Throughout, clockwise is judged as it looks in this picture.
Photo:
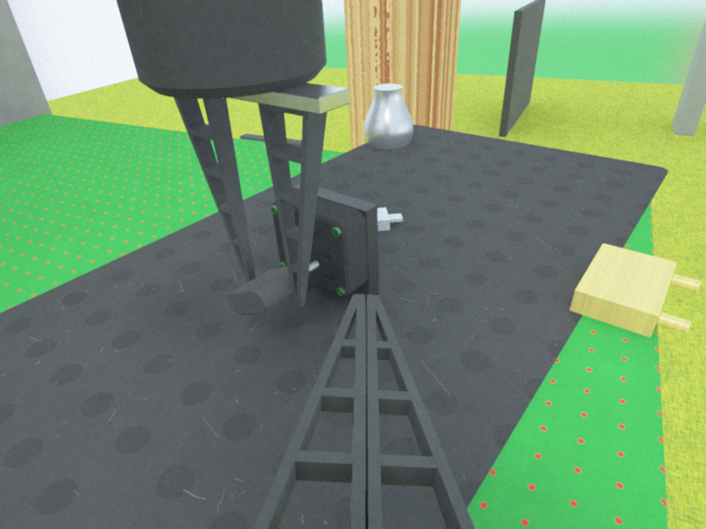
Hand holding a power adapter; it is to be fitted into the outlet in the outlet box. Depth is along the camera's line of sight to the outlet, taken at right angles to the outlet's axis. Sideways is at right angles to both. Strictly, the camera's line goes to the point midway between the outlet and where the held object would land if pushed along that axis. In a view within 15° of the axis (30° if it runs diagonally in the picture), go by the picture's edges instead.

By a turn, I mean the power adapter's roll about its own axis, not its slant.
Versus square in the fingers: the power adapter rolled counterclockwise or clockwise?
Counterclockwise
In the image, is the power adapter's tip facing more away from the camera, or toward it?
Away
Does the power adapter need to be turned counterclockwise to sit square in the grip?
No
